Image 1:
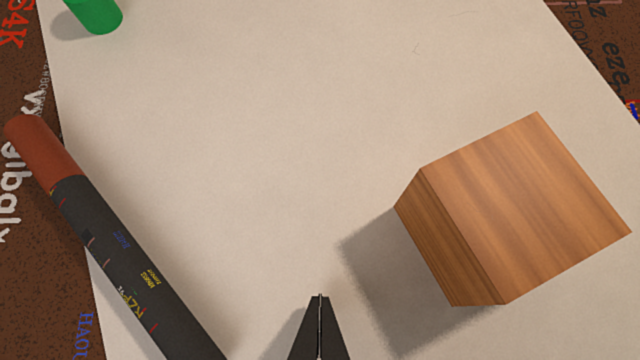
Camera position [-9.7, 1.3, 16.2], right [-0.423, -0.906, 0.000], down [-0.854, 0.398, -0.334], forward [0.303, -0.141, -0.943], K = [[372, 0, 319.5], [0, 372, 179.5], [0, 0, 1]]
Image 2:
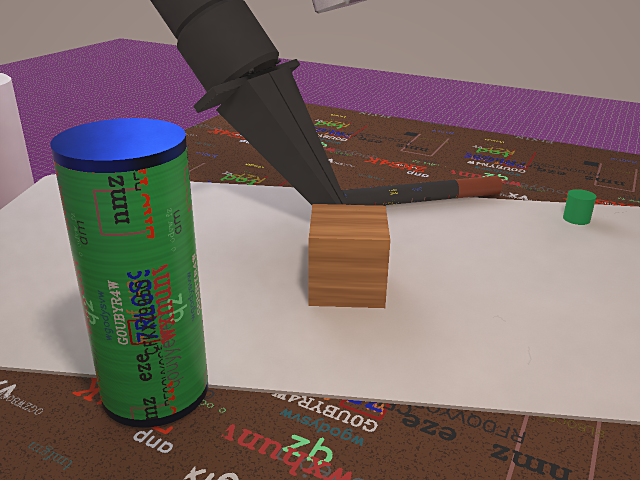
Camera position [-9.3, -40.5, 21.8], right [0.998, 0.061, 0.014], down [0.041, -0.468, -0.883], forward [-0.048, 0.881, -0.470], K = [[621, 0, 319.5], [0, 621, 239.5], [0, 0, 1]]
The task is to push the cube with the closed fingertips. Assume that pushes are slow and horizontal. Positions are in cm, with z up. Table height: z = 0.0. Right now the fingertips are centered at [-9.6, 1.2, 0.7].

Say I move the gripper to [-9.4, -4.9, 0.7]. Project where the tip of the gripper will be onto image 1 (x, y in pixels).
[449, 238]

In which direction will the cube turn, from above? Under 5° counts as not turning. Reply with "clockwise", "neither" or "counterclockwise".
neither
